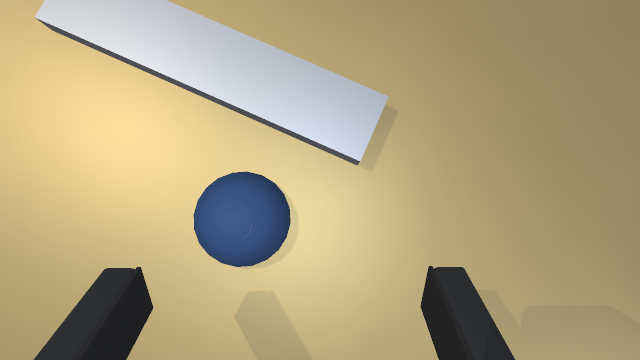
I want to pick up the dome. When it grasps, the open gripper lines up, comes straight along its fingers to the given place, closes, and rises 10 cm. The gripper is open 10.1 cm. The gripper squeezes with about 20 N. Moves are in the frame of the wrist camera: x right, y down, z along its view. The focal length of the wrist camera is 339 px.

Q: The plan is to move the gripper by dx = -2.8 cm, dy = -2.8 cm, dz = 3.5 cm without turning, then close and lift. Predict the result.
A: It slips out of the fingers as they lift.

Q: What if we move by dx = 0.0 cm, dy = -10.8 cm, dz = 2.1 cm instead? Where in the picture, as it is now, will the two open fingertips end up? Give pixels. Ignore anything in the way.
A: [172, 18] and [409, 20]

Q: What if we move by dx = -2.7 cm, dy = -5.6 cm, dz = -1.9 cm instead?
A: [28, 125] and [356, 126]

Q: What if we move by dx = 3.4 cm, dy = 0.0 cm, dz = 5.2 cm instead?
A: [265, 255] and [459, 255]
